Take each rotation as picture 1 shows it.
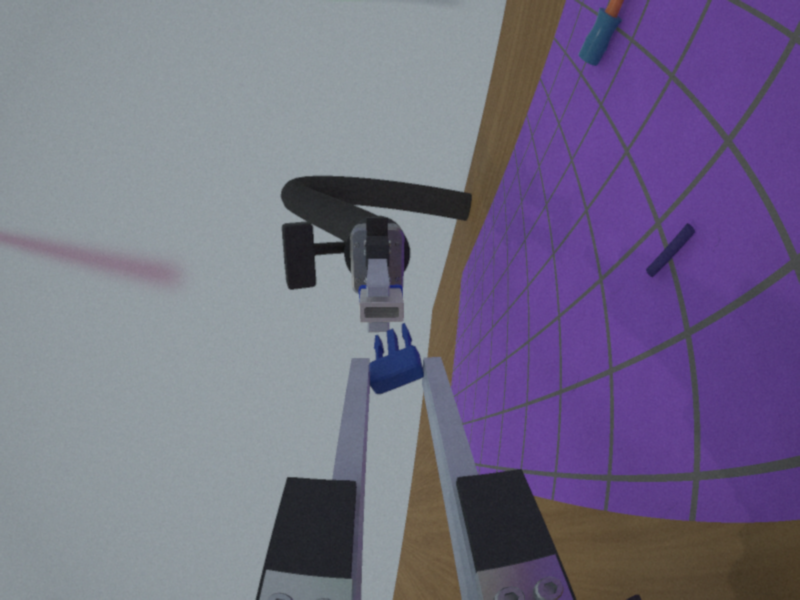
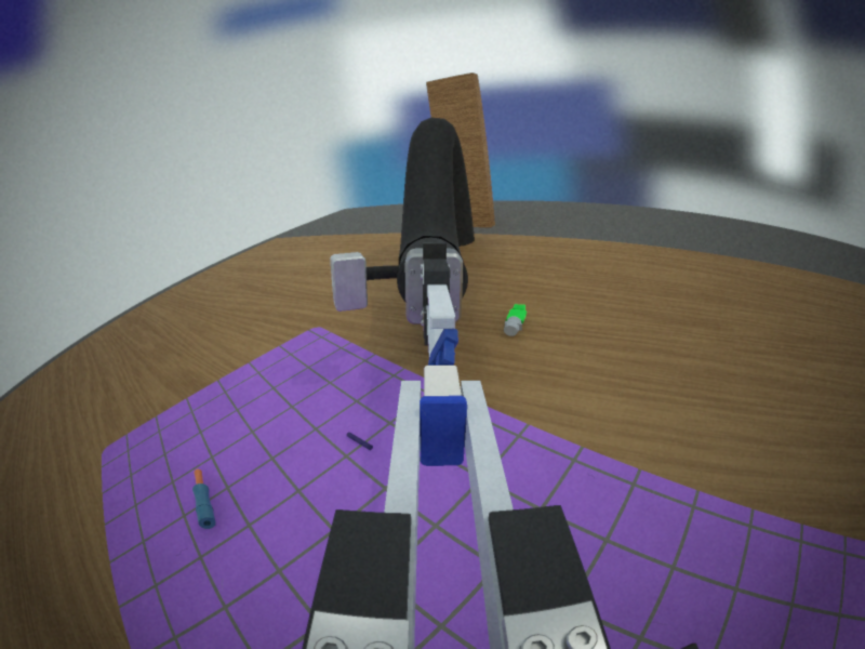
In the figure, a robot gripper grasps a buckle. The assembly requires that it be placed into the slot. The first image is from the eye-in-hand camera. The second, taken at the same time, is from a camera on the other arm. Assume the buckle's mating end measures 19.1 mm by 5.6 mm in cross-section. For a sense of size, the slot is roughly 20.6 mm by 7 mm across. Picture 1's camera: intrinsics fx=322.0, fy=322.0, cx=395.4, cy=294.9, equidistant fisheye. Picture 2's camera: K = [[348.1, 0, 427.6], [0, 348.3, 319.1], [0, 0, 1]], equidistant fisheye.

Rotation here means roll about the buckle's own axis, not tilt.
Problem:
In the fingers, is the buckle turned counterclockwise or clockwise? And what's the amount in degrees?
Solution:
counterclockwise, 25.4°

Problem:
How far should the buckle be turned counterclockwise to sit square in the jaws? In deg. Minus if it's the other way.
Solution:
-25.4

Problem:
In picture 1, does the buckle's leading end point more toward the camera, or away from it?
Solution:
away
